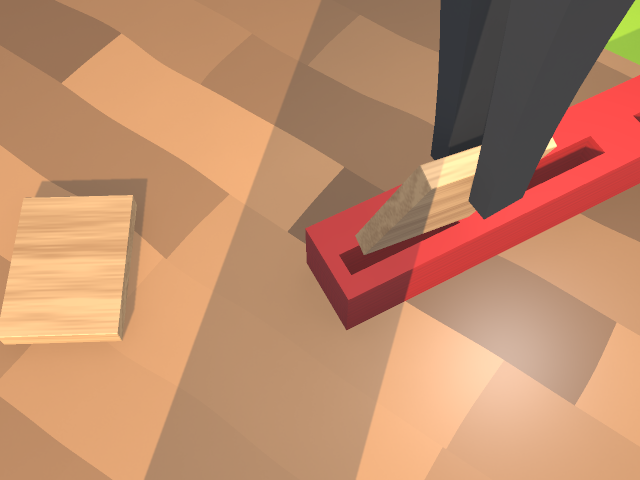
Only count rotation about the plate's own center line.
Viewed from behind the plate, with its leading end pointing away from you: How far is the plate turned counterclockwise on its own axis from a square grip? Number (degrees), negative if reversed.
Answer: -5

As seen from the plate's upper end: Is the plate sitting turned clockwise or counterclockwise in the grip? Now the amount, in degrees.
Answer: clockwise, 5°

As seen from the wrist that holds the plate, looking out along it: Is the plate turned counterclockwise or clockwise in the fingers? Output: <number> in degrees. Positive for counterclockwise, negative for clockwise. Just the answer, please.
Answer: -5

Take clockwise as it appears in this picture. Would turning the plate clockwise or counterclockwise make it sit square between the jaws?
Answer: counterclockwise
